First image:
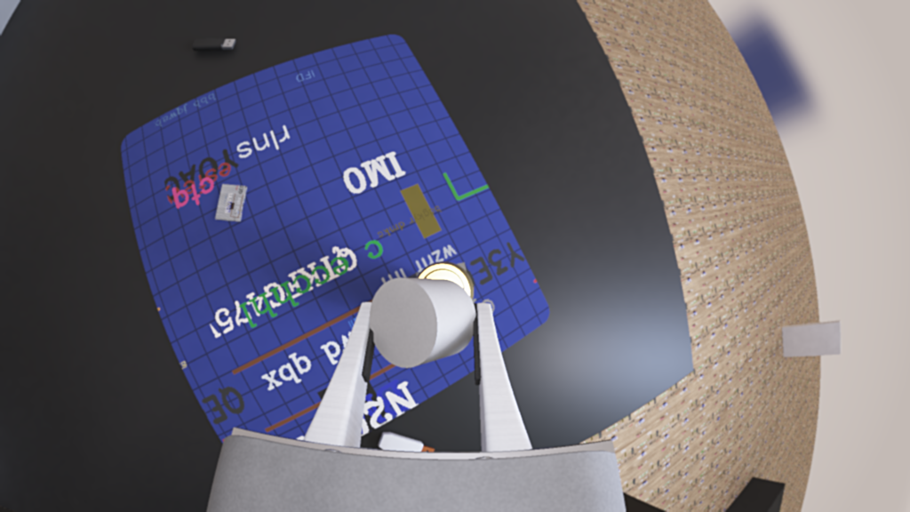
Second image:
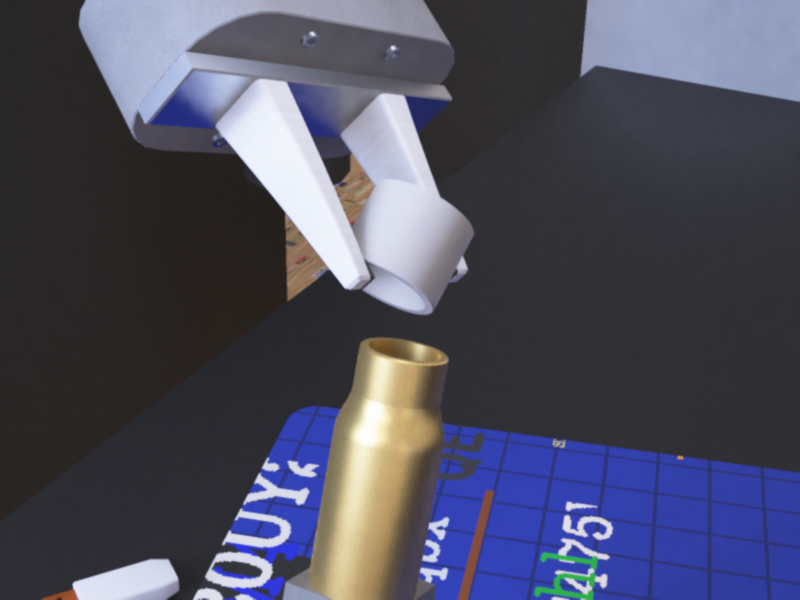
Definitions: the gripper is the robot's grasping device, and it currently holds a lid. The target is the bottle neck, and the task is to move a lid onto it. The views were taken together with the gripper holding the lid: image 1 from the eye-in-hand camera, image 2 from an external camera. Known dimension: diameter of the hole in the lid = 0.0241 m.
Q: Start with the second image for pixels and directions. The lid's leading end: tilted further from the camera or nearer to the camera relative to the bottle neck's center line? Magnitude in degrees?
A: 28° nearer

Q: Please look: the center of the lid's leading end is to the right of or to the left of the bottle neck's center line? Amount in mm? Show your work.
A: Leading end at (383, 285), bottle neck at (404, 350)
Gap along the axis ≈ 14.5 mm
Pushed straight on, it lands at (374, 339)
Its miss has a component of 31.9 px to the left
Scale that way ≈ 3.86 px/mm
Offset = 31.9 / 3.86 = 8.3 mm
Answer: 8.3 mm left

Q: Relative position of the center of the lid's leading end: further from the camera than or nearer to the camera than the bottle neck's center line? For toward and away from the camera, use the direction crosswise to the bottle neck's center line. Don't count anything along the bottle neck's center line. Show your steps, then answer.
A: Leading end at (383, 285), bottle neck at (404, 350)
Gap along the axis ≈ 14.5 mm
Pushed straight on, it lands at (374, 339)
Its miss has a component of 5.0 px further from the camera
Scale that way ≈ 0.93 px/mm
Offset = 5.0 / 0.93 = 5.4 mm
Answer: Further

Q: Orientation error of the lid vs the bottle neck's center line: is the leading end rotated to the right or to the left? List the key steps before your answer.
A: Leading end at (383, 285)
20 mm back along its center line: (418, 221)
If it were straight, that would be at (396, 210)
The difference has a component of 23.3 px to the right
At about 3.86 px/mm, that's 23.3 / 3.86 = 6.0 mm
Its rear end leans asin(6.0 / 20) = 17° that way, so its leading end points to the left
Answer: Left
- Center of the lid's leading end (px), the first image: (442, 317)
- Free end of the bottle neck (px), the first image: (442, 291)
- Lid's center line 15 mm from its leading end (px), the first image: (417, 321)
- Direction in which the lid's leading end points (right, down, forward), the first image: [0.54, 0.07, 0.84]
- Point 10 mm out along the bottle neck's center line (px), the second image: (411, 312)
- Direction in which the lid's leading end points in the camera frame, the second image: [-0.46, 0.85, -0.27]
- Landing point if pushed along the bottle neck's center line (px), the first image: (443, 314)
